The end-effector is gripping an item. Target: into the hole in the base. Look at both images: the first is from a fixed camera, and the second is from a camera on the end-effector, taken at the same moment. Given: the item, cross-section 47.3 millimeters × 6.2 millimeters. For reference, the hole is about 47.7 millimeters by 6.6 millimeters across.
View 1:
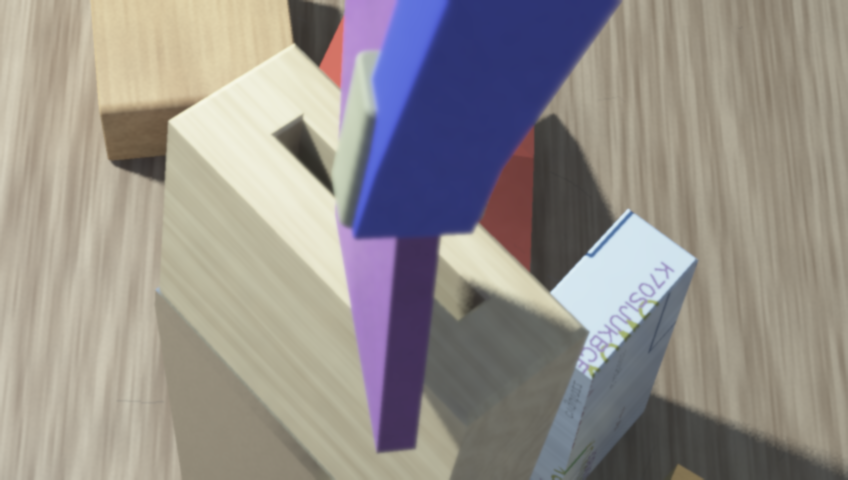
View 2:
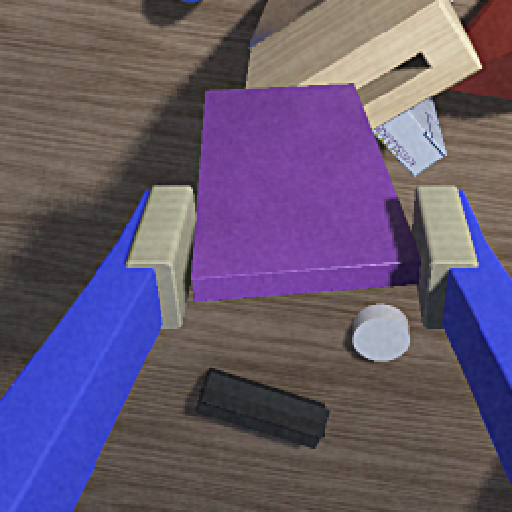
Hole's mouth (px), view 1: [379, 215]
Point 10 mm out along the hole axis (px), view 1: [386, 182]

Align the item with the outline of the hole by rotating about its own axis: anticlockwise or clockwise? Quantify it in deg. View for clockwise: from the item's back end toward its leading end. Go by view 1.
34° anticlockwise

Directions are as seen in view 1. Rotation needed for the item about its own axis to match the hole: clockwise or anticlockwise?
Anticlockwise
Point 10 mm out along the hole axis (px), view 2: [366, 112]

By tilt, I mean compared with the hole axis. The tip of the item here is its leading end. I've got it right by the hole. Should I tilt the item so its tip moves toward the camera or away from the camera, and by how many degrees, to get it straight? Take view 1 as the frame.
Tip away from the camera, 4°

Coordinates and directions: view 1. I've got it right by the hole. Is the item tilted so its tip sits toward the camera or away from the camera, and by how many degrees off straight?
Tip toward the camera, 4°

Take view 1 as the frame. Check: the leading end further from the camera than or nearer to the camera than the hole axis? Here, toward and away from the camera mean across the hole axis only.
Nearer

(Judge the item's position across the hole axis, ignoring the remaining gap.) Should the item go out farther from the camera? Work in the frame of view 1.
Yes
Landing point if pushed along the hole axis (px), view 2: [281, 82]
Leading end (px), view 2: [280, 95]
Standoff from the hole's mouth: 8.5 mm

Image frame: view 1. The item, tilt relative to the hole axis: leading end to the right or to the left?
Right

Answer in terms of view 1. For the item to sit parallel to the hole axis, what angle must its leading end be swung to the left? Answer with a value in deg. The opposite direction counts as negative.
5
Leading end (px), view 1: [373, 327]
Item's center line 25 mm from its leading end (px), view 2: [286, 131]
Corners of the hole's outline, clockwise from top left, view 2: [299, 125], [420, 53], [430, 68], [310, 138]
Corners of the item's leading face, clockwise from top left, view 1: [334, 215], [370, 212], [415, 450], [376, 454]
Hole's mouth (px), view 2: [363, 97]
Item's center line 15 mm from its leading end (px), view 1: [378, 272]
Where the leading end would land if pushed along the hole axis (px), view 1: [367, 353]
